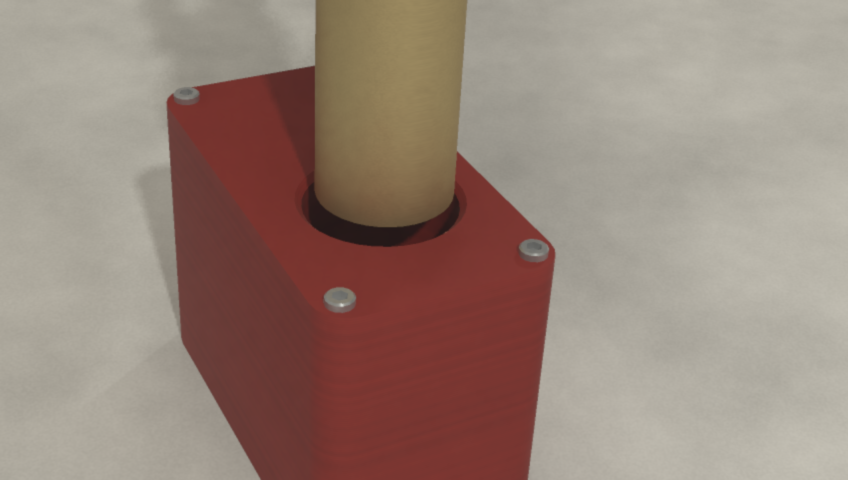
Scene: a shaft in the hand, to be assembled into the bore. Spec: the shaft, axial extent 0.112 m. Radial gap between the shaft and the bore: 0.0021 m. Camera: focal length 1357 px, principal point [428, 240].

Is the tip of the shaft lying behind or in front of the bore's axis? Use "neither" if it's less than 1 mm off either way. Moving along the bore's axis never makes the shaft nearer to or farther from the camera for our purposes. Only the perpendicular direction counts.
Behind
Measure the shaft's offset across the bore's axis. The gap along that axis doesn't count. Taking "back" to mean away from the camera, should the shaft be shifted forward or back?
forward
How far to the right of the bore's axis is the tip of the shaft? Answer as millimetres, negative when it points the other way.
0.7
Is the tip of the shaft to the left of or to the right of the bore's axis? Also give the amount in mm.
0.7 mm right
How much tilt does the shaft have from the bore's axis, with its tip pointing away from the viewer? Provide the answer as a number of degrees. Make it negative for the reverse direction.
0
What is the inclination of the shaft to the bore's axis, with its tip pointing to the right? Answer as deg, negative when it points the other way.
0
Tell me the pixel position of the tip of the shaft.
[384, 189]
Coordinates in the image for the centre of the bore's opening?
[381, 198]
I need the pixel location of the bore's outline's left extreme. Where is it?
[301, 195]
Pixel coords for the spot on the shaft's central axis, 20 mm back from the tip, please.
[387, 108]
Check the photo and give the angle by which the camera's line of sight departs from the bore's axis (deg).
58
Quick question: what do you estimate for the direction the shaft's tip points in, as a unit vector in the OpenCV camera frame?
[-0.05, 0.83, 0.55]
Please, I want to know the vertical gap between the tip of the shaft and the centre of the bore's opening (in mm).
1.3
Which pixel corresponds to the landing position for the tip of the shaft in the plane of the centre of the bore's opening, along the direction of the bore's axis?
[384, 194]
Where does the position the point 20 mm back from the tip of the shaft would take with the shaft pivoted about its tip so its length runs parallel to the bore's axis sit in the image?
[387, 108]
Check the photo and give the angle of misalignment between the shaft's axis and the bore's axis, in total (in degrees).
0
